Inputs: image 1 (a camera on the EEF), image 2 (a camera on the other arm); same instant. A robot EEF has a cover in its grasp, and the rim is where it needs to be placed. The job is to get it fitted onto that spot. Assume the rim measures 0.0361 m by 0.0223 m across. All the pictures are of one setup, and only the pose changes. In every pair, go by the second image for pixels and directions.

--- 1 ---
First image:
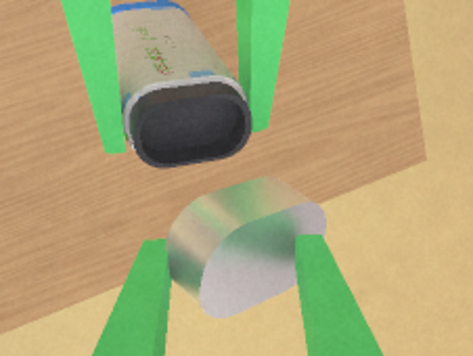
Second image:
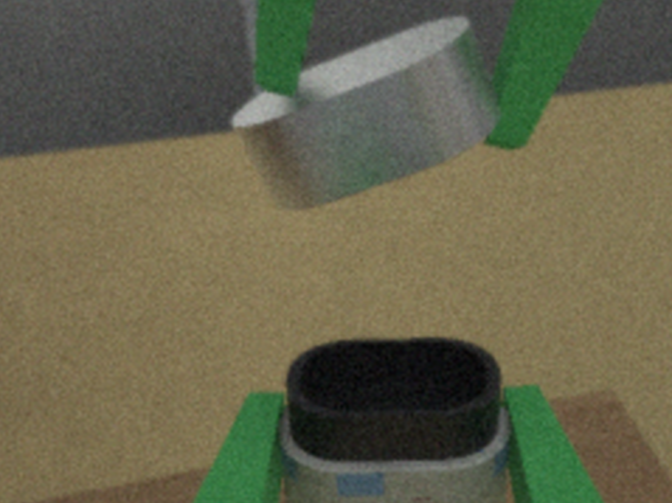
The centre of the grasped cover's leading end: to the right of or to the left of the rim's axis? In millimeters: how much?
0.4 mm left
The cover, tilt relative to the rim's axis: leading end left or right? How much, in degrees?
22° right
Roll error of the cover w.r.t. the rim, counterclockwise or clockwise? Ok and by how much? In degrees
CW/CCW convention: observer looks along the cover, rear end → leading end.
8° clockwise
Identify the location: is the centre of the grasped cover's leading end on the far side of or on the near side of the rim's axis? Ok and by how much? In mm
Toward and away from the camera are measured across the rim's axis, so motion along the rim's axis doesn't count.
9.9 mm to the far side
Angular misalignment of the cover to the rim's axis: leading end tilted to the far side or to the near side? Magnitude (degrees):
2° to the near side
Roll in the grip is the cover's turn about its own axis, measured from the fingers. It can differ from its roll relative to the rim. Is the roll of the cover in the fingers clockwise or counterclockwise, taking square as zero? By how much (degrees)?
9° clockwise
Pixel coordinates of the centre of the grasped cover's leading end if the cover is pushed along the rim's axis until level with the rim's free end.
x=390, y=342

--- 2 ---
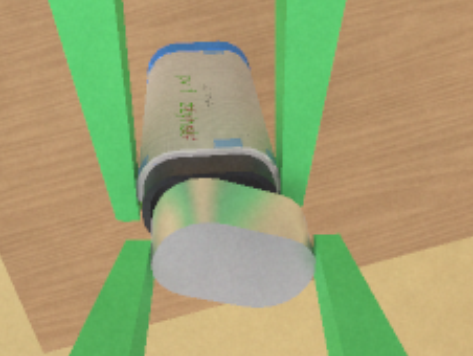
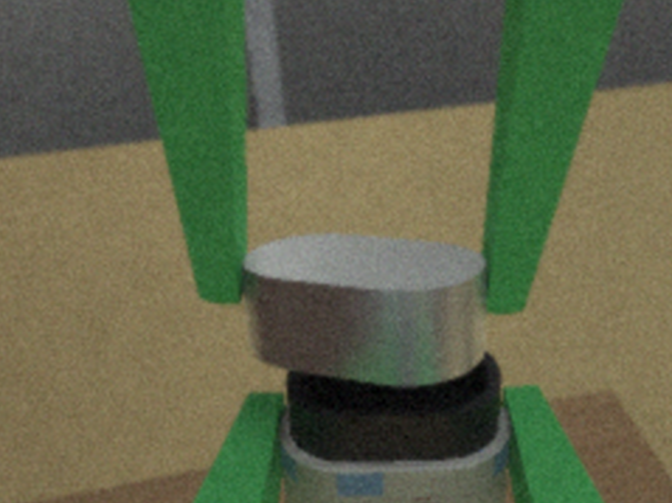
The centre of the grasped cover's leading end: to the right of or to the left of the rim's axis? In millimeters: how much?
4.5 mm left
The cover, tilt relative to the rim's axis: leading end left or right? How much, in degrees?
0°
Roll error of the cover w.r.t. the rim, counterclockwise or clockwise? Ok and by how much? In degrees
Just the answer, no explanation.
23° clockwise
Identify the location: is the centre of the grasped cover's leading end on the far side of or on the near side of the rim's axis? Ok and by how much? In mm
0.3 mm to the far side
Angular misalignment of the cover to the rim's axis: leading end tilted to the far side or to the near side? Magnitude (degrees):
10° to the near side
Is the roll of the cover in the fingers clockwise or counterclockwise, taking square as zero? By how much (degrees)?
24° clockwise
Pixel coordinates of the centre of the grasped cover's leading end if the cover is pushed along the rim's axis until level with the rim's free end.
x=366, y=374

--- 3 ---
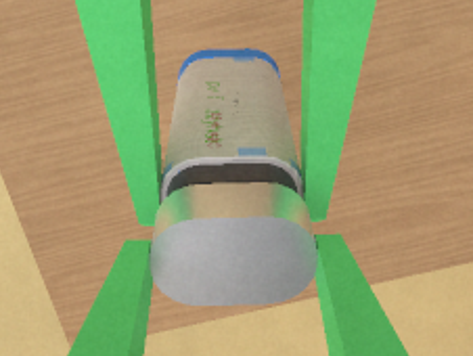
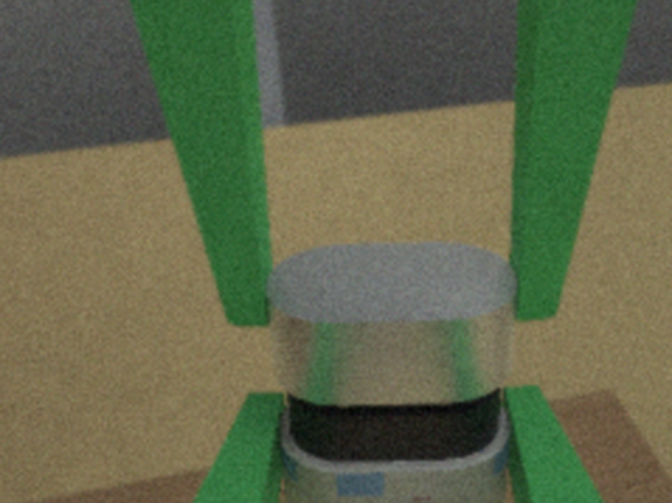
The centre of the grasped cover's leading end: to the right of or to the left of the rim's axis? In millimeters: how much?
0.0 mm
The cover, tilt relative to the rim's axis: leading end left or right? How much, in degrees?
0°
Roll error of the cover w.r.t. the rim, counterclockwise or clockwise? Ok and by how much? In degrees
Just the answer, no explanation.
0°
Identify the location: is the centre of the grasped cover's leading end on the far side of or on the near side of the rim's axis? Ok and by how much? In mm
0.0 mm
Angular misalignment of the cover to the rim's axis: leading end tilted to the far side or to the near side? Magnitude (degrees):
0°
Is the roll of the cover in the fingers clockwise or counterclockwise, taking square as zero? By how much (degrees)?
0°
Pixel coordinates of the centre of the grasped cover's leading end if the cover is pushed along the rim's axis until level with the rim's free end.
x=393, y=374

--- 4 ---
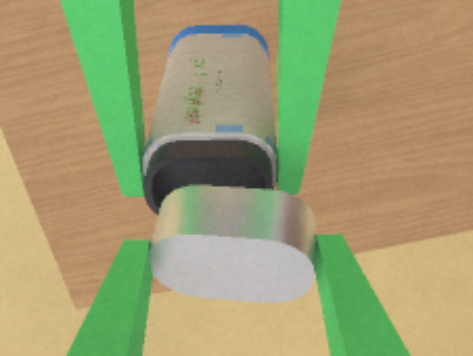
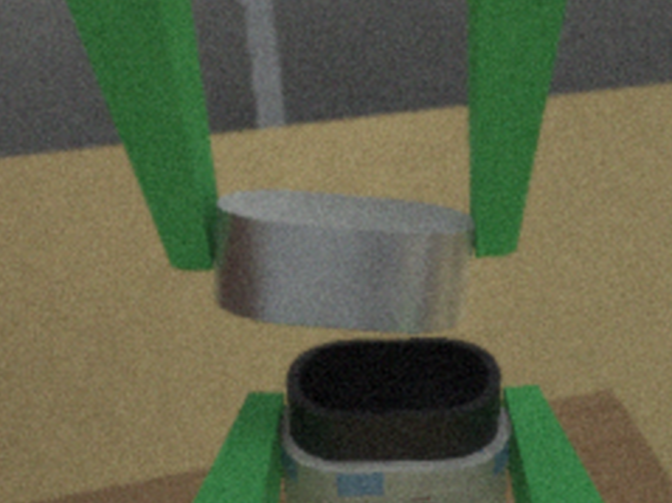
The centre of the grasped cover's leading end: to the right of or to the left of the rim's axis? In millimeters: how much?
8.2 mm left
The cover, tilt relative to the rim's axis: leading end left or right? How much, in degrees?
7° left
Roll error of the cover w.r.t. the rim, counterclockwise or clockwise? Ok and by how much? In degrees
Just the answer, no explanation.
0°
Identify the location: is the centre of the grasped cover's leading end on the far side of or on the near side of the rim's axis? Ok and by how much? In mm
1.5 mm to the near side
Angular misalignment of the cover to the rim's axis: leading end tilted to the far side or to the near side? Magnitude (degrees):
13° to the near side
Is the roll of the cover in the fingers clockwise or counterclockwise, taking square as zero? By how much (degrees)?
1° counterclockwise
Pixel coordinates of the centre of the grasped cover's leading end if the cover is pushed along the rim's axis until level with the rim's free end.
x=344, y=382
